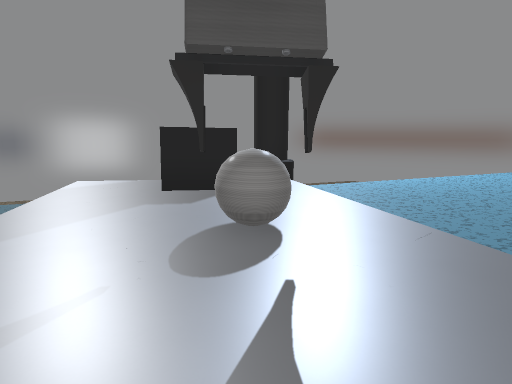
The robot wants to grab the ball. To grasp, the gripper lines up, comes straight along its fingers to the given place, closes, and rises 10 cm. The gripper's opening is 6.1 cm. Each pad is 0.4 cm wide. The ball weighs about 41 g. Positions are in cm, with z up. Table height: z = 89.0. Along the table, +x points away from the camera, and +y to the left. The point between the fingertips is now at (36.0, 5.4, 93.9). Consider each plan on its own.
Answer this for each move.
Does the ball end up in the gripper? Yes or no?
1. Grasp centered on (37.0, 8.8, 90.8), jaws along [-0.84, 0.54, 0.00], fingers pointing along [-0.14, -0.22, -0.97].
No
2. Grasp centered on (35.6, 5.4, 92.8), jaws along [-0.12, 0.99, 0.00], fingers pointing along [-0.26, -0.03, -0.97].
No
